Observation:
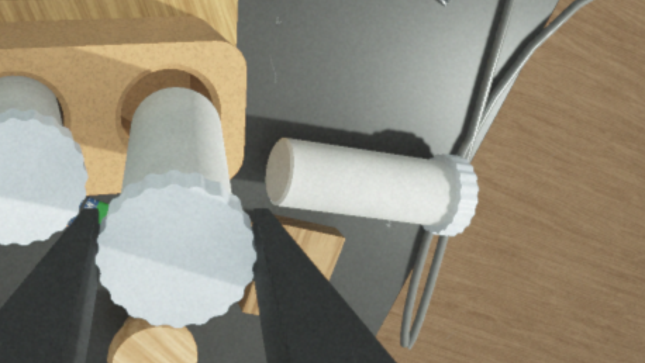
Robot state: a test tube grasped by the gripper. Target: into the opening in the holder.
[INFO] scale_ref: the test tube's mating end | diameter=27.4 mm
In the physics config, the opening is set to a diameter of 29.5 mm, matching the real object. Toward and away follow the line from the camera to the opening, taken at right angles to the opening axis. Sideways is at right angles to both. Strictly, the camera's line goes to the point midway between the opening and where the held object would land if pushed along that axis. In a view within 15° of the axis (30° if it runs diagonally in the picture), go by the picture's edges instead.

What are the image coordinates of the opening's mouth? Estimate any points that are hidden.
(168, 116)
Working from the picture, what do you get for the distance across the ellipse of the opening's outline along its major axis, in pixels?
95
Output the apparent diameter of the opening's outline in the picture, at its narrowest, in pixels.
88
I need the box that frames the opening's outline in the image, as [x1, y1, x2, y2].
[122, 70, 214, 160]
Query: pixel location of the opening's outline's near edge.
(145, 77)
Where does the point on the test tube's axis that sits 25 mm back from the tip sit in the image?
(176, 160)
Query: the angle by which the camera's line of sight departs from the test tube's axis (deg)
19.8
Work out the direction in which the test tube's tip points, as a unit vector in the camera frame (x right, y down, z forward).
[0.00, -0.33, 0.94]
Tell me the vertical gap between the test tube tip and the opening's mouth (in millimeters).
5.7
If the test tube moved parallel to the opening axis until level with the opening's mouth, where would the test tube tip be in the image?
(172, 123)
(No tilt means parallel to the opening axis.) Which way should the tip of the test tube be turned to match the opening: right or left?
Left
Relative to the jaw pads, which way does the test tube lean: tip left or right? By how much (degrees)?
0.0°
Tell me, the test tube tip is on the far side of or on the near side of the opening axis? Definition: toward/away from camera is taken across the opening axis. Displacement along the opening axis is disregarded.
far side
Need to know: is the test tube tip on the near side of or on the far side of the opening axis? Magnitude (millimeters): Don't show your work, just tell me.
2.6 mm to the far side
